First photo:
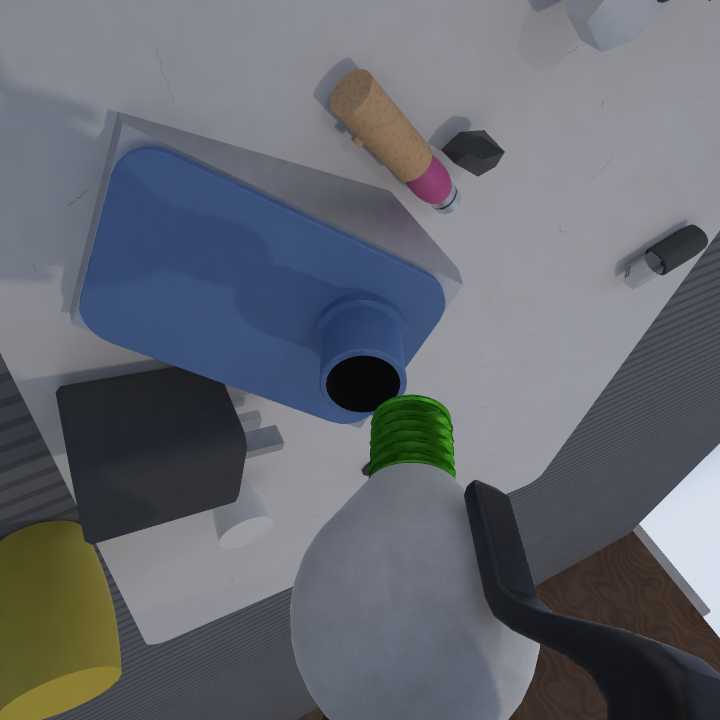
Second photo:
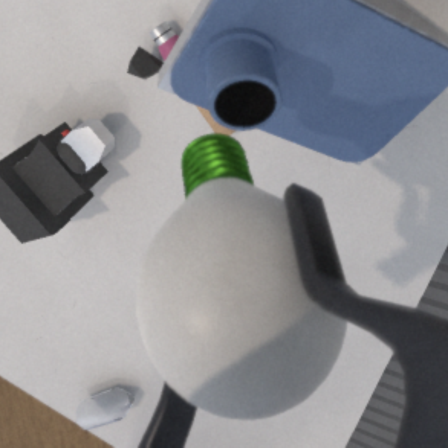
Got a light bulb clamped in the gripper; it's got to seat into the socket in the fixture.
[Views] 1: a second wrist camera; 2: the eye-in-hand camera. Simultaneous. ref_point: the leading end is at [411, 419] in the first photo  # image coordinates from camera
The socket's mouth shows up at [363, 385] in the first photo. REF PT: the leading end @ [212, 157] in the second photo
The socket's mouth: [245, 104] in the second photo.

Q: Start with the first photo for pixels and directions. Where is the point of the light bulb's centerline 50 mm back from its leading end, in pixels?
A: [413, 686]
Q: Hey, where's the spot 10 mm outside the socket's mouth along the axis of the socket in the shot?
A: [364, 414]
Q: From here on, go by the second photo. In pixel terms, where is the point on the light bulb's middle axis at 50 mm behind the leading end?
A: [251, 350]
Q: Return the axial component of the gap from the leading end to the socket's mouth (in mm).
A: 16 mm
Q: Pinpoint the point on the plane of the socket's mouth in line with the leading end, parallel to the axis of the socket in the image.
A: [210, 115]
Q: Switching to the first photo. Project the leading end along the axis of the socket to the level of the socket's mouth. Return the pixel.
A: [405, 371]
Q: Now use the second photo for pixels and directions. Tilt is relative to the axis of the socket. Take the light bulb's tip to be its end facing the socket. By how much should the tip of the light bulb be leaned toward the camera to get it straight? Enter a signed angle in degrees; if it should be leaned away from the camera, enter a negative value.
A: 6°
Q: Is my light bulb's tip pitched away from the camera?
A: Yes.
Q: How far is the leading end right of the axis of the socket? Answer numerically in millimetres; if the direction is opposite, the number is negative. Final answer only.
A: -10
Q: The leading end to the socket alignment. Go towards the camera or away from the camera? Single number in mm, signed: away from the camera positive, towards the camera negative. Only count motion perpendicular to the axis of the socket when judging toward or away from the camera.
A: -3
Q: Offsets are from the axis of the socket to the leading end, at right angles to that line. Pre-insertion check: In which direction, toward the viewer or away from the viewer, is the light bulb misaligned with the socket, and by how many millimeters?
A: Away from the viewer, 3 mm
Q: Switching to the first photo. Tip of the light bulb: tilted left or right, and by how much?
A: Right by 5°
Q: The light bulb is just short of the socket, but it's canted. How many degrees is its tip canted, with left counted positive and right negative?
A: -5°
